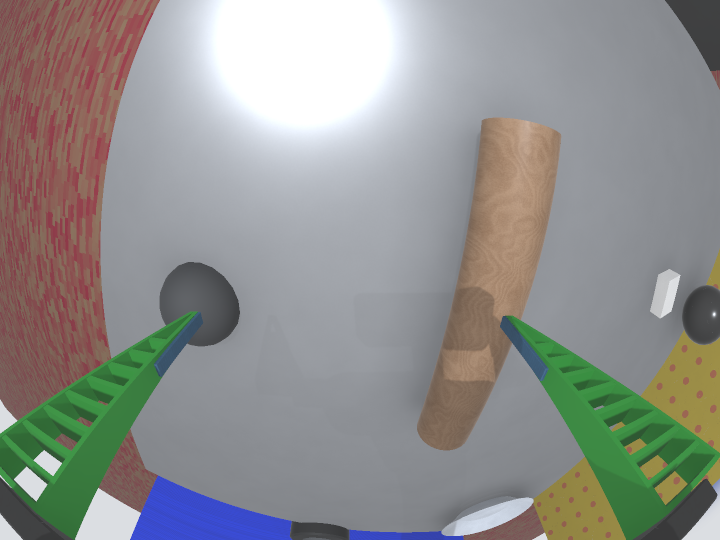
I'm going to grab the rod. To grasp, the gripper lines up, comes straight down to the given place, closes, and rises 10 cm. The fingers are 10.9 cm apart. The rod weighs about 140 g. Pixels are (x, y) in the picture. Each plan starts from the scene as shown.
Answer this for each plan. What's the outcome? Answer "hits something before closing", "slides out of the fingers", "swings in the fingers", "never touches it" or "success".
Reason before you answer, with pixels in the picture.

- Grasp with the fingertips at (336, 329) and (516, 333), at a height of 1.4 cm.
Way in: clear.
The fingers overlap it by 2.5 cm from their tips.
Width at the pads: 3.8 cm
Once gripped, the pads press on it head-on.
Weight: about 140 g
Center of mass: (485, 314), 1.6 cm horizontally from the middle of where it's gripped
The pads can hold that.
Answer: success

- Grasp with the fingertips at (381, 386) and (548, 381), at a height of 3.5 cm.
Way in: clear.
The fingers overlap it by 0.4 cm from their tips.
They meet a corner or a slope.
That's too steep for friction to hold.
Answer: slides out of the fingers

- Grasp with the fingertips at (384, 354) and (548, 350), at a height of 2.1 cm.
Way in: clear.
The fingers overlap it by 1.8 cm from their tips.
Width at the pads: 3.8 cm
Once gripped, the pads press on it about 5° from head-on.
Weight: about 140 g
Center of mass: (485, 314), 2.6 cm horizontally from the middle of where it's gripped
The pads can hold that.
Answer: success

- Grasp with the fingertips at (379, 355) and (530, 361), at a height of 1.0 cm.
Way in: clear.
The fingers overlap it by 2.9 cm from their tips.
Width at the pads: 3.9 cm
Once gripped, the pads press on it about 5° from head-on.
Weight: about 140 g
Center of mass: (485, 314), 3.9 cm horizontally from the middle of where it's gripped
The pads can hold that.
Answer: success

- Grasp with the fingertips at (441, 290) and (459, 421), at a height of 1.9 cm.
Way in: a finger hits the rod at (463, 440).
Answer: hits something before closing
